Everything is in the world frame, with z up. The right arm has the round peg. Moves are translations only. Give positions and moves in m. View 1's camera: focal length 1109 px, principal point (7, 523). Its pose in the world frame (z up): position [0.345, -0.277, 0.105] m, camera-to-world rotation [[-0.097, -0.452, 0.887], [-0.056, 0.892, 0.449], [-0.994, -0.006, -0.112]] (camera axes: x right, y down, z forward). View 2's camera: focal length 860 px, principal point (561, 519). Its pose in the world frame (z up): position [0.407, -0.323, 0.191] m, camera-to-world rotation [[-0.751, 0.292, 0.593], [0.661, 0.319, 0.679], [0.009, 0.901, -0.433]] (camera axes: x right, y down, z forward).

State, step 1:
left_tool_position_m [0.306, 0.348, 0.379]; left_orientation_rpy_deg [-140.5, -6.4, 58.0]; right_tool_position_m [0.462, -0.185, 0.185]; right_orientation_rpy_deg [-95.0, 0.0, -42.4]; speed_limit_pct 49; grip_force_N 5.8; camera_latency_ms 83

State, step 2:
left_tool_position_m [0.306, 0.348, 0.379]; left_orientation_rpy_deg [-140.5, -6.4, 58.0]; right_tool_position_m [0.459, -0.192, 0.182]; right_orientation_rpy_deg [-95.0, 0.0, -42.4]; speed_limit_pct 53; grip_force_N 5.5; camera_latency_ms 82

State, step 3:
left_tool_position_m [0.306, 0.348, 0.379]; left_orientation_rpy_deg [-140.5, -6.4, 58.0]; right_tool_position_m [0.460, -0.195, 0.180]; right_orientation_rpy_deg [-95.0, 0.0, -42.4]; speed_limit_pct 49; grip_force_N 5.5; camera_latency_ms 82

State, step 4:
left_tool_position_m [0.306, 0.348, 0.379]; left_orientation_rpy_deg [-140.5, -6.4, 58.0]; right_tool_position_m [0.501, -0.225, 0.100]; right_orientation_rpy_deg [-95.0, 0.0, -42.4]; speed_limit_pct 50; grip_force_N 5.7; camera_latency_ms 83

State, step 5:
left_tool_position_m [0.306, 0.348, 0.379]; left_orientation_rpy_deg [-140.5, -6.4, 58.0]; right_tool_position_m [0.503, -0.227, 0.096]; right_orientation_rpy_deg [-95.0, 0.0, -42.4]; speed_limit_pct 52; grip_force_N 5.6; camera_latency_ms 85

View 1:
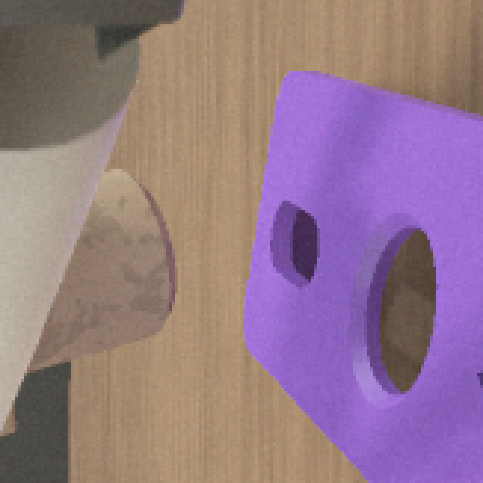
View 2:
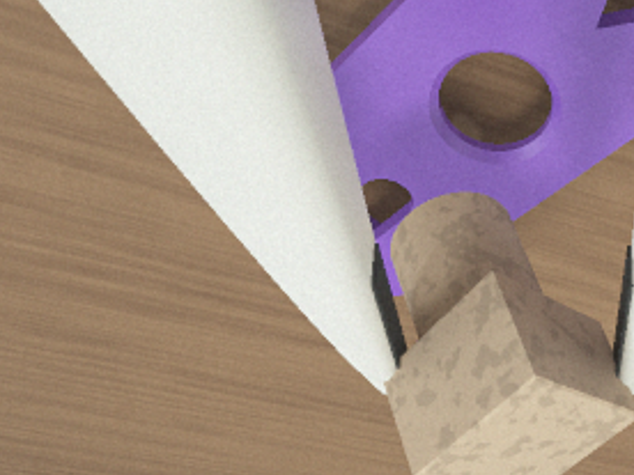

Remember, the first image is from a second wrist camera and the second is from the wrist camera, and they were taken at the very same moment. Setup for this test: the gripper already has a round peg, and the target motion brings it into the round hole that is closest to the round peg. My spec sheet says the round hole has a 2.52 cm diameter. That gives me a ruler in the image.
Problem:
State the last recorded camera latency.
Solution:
85 ms
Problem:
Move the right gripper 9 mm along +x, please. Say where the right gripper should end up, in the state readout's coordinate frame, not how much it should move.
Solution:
[0.512, -0.227, 0.096]
